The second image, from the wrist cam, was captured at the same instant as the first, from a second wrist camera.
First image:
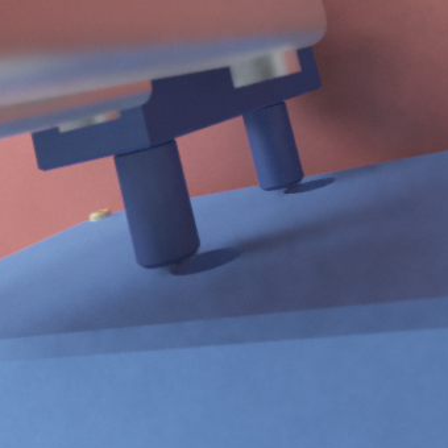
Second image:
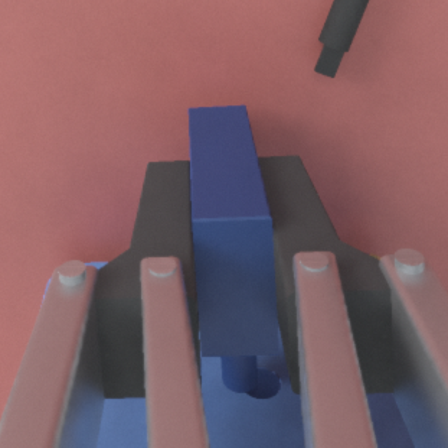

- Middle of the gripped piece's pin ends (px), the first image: (236, 215)
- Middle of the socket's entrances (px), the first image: (267, 216)
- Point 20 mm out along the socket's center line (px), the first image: (230, 69)
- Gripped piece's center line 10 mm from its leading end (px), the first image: (218, 141)
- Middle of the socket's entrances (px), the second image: (252, 325)
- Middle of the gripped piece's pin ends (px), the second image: (234, 324)
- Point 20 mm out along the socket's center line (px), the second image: (247, 244)
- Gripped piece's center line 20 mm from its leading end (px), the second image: (228, 243)
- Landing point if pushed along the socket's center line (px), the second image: (234, 328)
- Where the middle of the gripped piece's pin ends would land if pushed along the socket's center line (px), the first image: (237, 222)

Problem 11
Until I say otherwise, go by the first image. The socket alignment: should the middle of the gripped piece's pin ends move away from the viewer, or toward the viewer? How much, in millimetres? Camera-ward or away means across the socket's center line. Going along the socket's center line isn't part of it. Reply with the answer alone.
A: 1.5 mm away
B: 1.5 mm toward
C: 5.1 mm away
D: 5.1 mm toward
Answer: B

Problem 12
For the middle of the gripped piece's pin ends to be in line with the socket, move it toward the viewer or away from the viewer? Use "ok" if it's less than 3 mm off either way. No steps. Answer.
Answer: ok
